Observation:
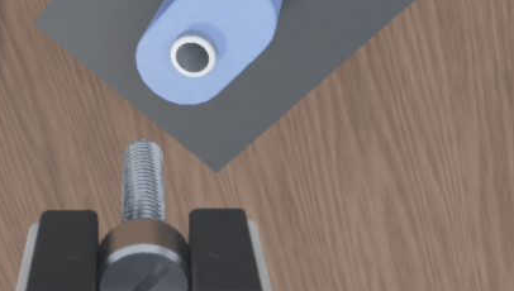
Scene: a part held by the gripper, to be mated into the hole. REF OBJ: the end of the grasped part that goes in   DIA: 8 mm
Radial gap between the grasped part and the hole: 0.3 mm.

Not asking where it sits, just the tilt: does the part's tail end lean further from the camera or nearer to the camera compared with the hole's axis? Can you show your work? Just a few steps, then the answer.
Leading end at (143,155)
30 mm back along its center line: (143,250)
If it were straight, that would be at (98,256)
The difference has a component of 20.1 px nearer to the camera
At about 4.41 px/mm, that's 20.1 / 4.41 = 4.6 mm
Its tail end leans asin(4.6 / 30) = 9° that way, so its leading end points further from the camera
=> nearer
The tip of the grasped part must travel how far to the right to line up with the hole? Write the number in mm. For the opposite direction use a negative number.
1.3
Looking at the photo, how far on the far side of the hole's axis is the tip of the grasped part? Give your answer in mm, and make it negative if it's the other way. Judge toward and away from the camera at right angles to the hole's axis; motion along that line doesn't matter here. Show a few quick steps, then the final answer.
Leading end at (143,155), hole at (192,57)
Gap along the axis ≈ 41.0 mm
Pushed straight in, it lands at (184,62)
Its miss has a component of 7.8 px further from the camera
Scale that way ≈ 3.46 px/mm
Offset = 7.8 / 3.46 = 2.3 mm
=> 2.3
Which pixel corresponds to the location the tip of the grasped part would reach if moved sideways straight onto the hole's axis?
(152,149)
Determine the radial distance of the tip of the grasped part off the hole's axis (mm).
2.6
